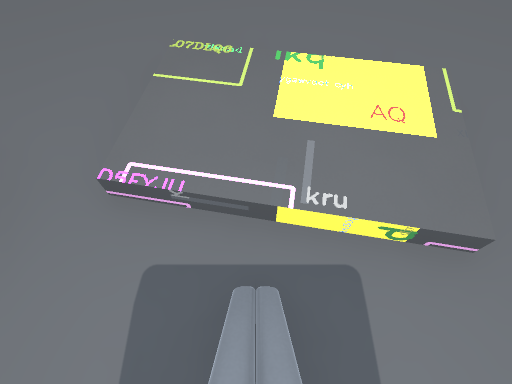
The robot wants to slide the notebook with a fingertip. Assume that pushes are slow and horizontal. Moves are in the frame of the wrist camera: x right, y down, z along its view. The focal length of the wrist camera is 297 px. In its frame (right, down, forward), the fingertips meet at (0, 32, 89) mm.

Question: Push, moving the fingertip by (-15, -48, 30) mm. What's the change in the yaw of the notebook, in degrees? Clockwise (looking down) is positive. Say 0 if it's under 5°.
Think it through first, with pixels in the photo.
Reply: The push goes from (255, 297) to (217, 152).
In the photo, it goes mostly up.
The center of mass is at (295, 126).
The push's line passes left of the center of mass.
Pushing up, left of the center of mass, turns it clockwise.
Answer: 17

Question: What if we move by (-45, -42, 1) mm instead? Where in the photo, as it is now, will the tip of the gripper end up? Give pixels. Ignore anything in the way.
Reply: (106, 159)

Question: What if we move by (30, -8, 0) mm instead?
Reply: (354, 271)

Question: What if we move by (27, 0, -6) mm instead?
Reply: (353, 305)
